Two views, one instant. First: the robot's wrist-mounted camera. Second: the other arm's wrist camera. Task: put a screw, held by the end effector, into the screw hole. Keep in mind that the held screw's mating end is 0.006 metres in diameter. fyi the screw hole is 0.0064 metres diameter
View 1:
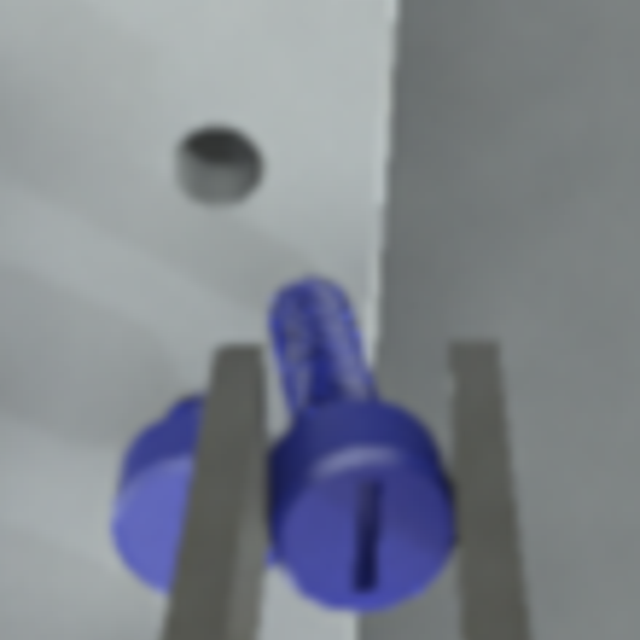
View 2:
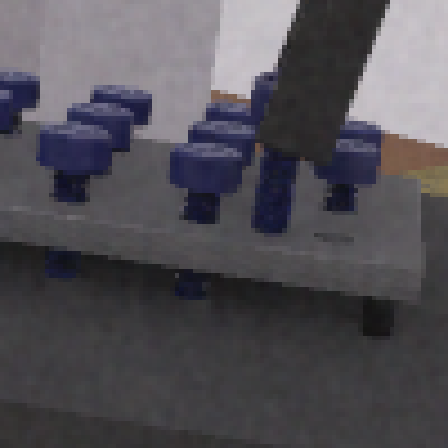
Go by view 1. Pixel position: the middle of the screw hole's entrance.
[217, 166]
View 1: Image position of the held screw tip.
[308, 312]
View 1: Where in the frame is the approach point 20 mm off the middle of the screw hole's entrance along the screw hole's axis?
[197, 342]
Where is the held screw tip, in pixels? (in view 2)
[269, 227]
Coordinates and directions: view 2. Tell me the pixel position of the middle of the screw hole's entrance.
[333, 238]
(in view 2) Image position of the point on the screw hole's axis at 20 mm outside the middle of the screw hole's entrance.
[351, 113]
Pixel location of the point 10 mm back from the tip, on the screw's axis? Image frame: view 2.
[278, 167]
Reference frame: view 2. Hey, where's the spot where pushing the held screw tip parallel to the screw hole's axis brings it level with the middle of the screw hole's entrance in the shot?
[267, 239]
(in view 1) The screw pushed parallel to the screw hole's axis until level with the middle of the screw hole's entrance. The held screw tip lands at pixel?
[309, 297]
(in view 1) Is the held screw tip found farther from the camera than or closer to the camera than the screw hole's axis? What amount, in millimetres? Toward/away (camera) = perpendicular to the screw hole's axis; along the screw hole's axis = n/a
farther, 9.6 mm
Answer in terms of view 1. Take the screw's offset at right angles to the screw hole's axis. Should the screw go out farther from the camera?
No
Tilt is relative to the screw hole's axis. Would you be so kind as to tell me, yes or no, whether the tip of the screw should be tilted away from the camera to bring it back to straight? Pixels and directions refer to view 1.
No
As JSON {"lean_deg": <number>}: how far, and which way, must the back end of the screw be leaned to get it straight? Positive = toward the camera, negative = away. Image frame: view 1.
{"lean_deg": -2}
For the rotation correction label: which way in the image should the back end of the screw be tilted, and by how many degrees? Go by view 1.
Left, 10°
